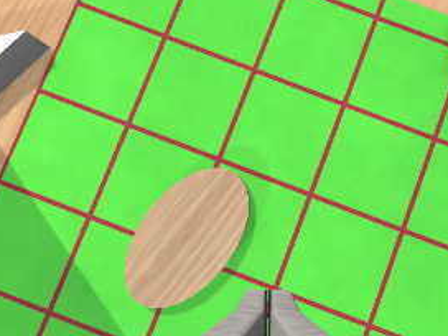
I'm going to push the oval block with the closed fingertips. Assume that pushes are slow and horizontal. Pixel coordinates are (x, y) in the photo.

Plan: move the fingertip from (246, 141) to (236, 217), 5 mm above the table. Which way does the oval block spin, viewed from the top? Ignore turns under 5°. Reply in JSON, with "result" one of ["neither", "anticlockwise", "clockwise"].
{"result": "clockwise"}
